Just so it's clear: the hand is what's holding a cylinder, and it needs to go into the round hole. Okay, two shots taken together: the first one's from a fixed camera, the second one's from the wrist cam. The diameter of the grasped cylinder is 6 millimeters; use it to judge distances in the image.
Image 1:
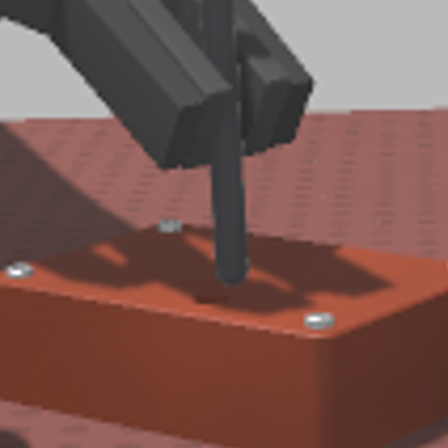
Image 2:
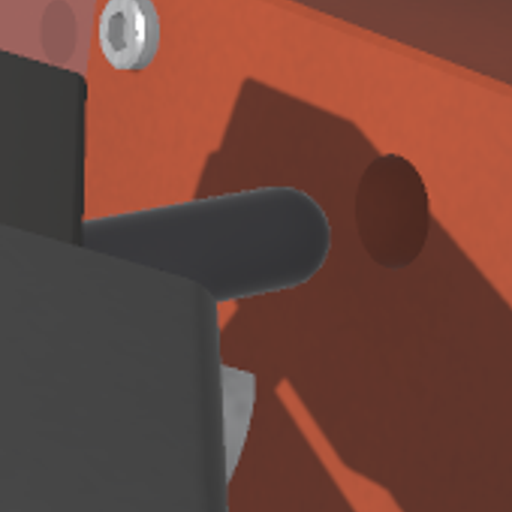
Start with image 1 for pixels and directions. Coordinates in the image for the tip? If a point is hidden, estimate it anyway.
(232, 285)
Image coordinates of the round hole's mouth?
(211, 299)
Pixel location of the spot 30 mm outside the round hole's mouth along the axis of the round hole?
(204, 133)
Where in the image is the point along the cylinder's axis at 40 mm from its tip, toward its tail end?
(220, 59)
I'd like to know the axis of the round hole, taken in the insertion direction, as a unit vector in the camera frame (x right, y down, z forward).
[0.04, 0.99, 0.11]
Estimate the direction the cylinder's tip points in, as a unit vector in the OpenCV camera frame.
[0.06, 1.00, 0.00]
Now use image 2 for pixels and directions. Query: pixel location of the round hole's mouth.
(391, 211)
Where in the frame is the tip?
(315, 230)
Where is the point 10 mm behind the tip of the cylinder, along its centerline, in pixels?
(185, 255)
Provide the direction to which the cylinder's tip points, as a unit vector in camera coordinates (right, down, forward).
[0.76, -0.14, 0.63]
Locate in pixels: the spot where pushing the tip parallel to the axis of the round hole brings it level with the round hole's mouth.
(349, 228)
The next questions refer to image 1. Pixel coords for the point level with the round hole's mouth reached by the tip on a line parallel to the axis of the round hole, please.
(233, 299)
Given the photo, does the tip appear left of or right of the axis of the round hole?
Right
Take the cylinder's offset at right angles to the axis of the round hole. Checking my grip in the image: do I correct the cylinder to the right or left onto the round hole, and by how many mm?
Left, 4.0 mm
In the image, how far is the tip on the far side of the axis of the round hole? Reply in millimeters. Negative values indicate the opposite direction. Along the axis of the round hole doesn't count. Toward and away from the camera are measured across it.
-0.6
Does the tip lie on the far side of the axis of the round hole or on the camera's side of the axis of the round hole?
Camera's side
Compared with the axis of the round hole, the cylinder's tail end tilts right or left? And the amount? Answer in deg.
Left, 1 deg
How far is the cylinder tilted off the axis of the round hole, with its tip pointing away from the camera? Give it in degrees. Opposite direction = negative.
-6
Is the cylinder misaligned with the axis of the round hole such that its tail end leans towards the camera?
No
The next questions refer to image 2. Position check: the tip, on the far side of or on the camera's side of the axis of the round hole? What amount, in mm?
Far side, 3.9 mm
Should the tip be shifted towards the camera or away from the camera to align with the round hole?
Towards
